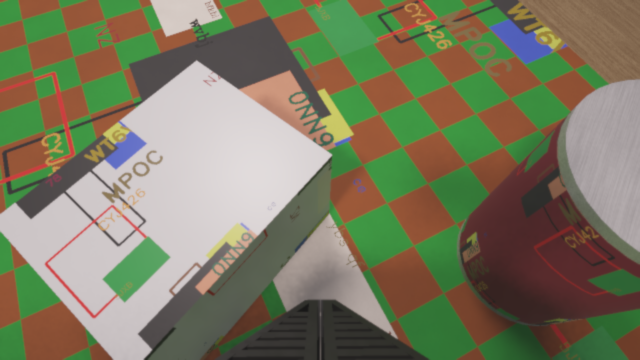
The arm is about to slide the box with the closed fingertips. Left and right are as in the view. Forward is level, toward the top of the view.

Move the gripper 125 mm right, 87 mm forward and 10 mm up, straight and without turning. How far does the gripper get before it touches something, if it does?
About 72 mm

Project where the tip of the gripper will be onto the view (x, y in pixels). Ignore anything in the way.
(591, 115)

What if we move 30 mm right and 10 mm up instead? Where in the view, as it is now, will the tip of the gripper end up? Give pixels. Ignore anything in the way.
(403, 314)

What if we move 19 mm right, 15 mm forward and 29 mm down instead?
(361, 290)

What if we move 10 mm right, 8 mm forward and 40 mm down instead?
(341, 310)

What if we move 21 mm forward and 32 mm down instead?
(320, 279)

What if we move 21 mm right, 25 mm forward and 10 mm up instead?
(376, 246)

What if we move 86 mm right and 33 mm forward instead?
(525, 234)

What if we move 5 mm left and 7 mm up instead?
(307, 315)
